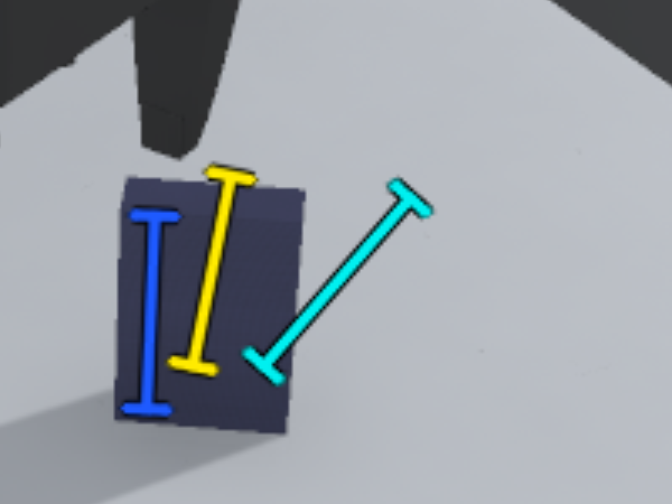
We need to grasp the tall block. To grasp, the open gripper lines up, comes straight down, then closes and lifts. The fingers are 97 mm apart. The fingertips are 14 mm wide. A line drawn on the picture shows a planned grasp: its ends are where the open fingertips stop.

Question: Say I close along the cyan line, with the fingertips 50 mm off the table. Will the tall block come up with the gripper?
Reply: No.
